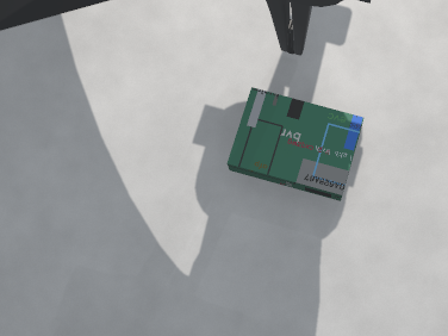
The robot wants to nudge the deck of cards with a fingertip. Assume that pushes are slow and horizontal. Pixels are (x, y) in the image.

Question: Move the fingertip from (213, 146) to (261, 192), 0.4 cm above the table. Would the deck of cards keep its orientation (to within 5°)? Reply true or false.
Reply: false
